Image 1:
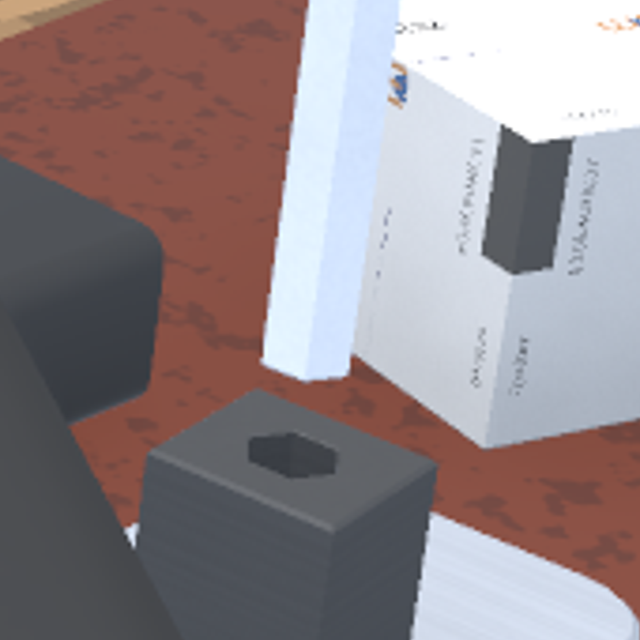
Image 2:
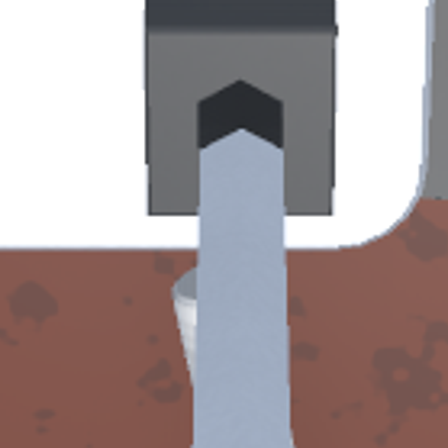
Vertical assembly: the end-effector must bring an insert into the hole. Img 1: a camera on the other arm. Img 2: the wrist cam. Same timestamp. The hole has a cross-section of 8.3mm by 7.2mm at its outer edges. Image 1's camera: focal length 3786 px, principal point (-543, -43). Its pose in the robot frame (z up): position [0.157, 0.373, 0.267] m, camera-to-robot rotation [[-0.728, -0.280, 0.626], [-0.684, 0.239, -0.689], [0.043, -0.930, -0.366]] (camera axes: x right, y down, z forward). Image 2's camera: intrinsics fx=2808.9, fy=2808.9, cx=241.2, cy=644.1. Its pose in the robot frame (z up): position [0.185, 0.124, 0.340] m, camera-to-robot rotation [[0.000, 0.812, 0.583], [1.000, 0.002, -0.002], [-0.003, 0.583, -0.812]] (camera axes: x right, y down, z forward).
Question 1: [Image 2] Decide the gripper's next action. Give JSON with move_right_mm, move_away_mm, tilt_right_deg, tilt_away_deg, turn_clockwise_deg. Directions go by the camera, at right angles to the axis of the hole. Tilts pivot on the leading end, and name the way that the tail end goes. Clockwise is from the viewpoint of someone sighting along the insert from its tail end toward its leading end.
{"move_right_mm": -0.1, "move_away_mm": 0.0, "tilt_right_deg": 0, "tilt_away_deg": 0, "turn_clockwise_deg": 0}
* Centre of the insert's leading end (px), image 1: (305, 362)
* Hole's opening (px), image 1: (293, 454)
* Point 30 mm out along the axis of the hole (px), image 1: (340, 119)
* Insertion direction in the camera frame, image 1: [-0.04, 0.93, 0.37]
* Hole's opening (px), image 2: (240, 125)
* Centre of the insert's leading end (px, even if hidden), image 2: (241, 169)
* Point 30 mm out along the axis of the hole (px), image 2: (239, 294)
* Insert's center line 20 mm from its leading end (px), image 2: (241, 285)
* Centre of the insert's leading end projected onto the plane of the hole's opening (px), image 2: (241, 125)
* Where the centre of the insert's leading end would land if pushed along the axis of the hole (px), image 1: (292, 454)
